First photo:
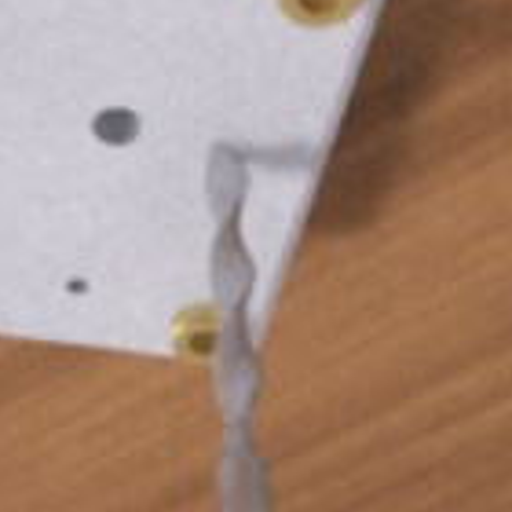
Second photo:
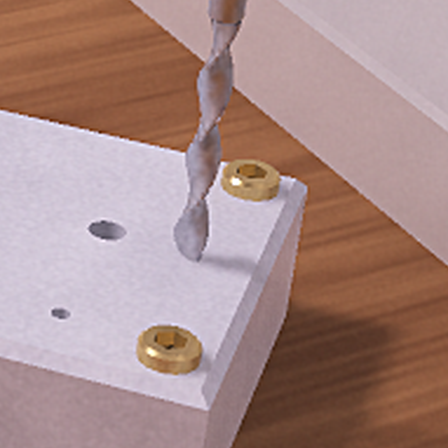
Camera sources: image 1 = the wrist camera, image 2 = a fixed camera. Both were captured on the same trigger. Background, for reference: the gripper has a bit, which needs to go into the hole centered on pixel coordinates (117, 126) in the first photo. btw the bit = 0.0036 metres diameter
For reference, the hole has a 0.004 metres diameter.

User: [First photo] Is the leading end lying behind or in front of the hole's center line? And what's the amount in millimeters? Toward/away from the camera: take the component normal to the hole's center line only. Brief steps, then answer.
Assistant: The first photo: leading end at (226, 154), hole at (117, 126)
The second photo: leading end at (187, 252), hole at (107, 230)
Let g be the gap along the axis, d the offset away from the first photo's camera, and s the offset to the right in the first photo
s ≈ 8.4 mm
In the first photo it looks 2.0 mm out along the axis: 0.66 g + 0.75 d - 0.04 s = 2.0
In the second photo it looks -1.0 mm out along the axis: 0.87 g - 0.49 d + 0.01 s = -1.0
Solving: g = 0.3 mm, d = 2.8 mm
Answer: 2.8 mm behind
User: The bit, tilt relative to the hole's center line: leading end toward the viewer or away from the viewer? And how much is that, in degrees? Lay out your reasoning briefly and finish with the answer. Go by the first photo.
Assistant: Leading end at (226, 154)
30 mm back along its center line: (243, 480)
If it were straight, that would be at (242, 457)
The difference has a component of 24.4 px away from the viewer
At about 9.14 px/mm, that's 24.4 / 9.14 = 2.7 mm
Its rear end leans asin(2.7 / 30) = 5° that way, so its leading end points toward the viewer
Answer: 5° toward
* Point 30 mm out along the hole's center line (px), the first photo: (114, 429)
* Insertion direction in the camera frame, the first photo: [-0.03, -0.72, 0.70]
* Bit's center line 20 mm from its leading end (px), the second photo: (213, 90)
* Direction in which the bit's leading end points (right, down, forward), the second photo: [-0.06, 0.86, 0.51]
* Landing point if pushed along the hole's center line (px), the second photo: (187, 254)
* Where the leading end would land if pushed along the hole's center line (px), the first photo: (226, 151)
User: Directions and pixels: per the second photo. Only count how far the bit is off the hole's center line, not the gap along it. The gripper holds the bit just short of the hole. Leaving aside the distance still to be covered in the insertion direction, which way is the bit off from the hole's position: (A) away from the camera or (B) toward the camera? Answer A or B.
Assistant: B
